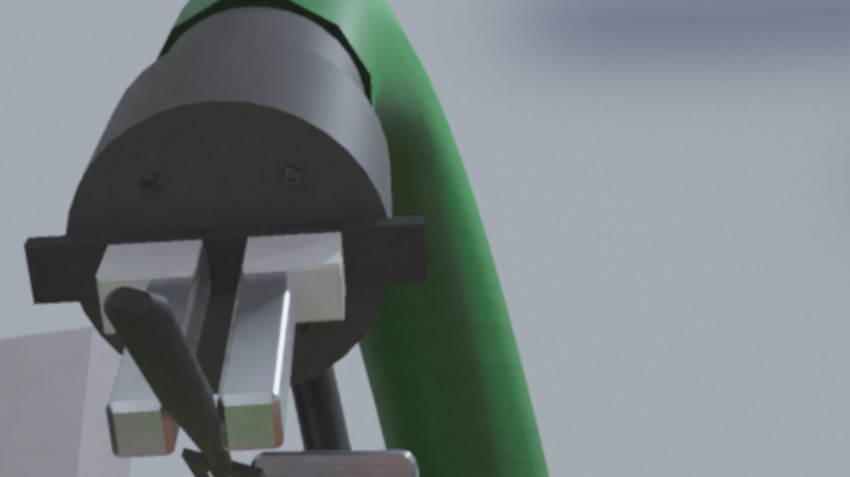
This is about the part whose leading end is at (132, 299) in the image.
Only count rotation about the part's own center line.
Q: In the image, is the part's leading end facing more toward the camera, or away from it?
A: toward
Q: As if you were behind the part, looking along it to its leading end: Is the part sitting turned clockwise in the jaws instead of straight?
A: no
